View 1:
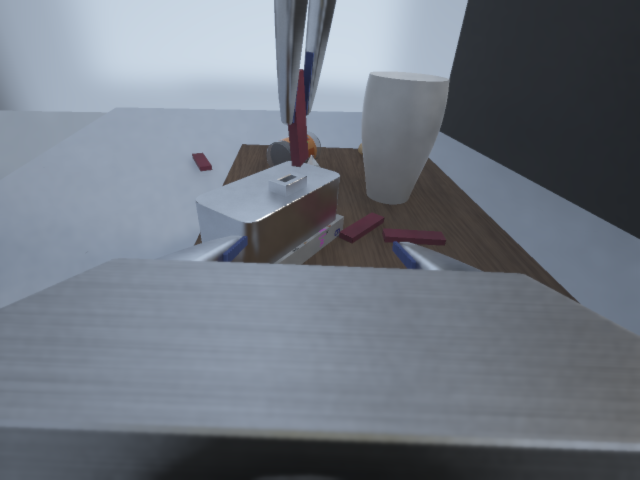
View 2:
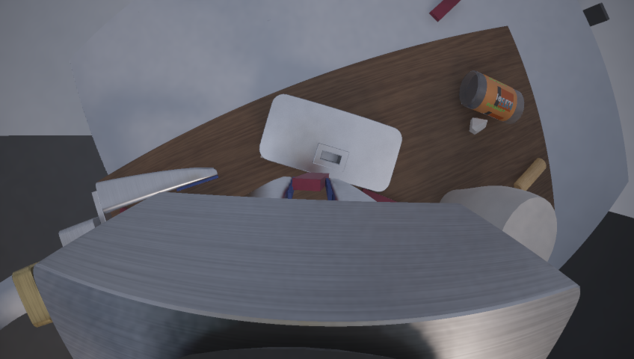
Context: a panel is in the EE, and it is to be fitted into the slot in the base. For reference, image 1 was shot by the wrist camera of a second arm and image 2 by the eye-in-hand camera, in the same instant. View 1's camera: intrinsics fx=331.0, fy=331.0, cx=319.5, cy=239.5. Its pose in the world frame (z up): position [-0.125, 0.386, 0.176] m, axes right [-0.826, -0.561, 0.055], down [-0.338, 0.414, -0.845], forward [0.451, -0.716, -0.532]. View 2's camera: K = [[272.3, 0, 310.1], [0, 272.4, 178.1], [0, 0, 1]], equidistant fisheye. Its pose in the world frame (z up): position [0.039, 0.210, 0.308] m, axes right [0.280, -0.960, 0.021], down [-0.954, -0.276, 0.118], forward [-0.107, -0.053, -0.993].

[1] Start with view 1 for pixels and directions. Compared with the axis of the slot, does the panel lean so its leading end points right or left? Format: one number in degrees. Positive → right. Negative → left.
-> 6

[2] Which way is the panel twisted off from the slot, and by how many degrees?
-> Counterclockwise, 14°

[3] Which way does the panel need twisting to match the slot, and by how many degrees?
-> Clockwise, 14°

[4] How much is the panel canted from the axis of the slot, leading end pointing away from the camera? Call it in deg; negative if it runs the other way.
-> 8

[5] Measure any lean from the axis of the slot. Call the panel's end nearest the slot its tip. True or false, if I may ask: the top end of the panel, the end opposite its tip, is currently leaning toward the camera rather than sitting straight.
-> True

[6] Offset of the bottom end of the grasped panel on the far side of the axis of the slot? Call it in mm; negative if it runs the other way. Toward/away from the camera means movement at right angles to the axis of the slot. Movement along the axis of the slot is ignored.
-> -16.5

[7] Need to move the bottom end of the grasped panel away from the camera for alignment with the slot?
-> Yes

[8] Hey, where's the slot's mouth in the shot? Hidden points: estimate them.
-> (288, 177)

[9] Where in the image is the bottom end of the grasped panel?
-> (300, 161)

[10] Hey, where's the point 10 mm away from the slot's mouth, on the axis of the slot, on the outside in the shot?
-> (288, 166)

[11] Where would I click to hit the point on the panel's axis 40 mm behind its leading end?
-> (296, 107)

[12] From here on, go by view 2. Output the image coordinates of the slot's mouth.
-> (331, 157)

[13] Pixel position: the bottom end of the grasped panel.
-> (318, 177)

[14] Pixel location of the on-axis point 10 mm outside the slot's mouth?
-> (332, 158)

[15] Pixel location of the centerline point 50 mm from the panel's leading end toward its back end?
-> (309, 182)

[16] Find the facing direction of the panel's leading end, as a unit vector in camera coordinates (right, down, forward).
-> [0.15, -0.08, 0.99]

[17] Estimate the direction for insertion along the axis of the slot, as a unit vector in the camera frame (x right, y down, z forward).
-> [-0.02, -0.12, 0.99]

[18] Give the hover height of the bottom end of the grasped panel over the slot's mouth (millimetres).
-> 19.6 mm

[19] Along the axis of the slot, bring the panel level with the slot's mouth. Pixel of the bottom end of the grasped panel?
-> (317, 174)

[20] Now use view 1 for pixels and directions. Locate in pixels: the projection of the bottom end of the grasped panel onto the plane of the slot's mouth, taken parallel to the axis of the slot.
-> (299, 186)

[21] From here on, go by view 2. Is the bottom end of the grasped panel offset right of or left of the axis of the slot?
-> Left

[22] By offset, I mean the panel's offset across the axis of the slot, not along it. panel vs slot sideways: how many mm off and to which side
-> 12.0 mm, left

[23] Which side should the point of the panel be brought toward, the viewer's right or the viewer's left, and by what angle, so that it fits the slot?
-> The viewer's left, 10°
